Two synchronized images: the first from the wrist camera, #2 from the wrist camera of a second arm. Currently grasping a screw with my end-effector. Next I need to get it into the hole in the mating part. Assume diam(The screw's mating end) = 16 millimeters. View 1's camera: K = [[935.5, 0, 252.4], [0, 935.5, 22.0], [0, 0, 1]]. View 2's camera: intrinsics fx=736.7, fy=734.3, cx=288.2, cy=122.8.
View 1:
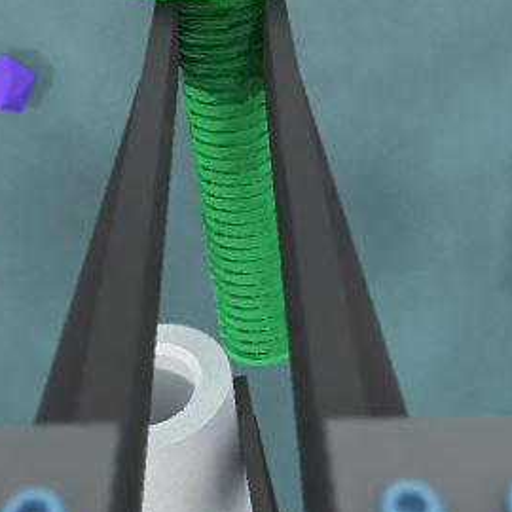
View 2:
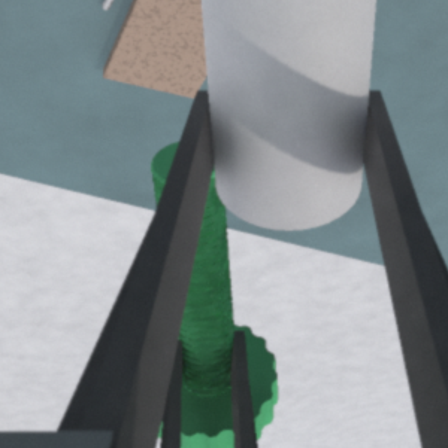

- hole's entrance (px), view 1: (147, 382)
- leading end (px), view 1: (262, 337)
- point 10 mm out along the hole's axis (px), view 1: (138, 340)
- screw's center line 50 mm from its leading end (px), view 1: (232, 105)
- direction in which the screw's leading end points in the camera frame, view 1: [0.11, 0.91, 0.40]
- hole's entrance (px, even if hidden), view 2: (288, 178)
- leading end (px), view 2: (186, 160)
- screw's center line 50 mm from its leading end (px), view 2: (202, 309)
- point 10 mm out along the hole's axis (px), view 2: (288, 213)
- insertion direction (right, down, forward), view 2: [0.00, -0.80, -0.60]
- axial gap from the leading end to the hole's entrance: 0.1 mm
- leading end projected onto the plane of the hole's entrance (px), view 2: (186, 160)
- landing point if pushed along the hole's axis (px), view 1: (262, 337)

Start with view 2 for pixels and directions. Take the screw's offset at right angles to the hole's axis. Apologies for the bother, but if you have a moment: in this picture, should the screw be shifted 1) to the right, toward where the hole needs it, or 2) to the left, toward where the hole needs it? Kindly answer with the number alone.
1

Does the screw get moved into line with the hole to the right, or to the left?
right

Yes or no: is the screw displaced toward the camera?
No

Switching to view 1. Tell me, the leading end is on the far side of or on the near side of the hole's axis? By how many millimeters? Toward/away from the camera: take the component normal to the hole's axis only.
far side, 5.5 mm

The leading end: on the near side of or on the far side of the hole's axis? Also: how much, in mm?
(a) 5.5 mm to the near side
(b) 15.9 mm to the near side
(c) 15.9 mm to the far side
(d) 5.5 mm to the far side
d
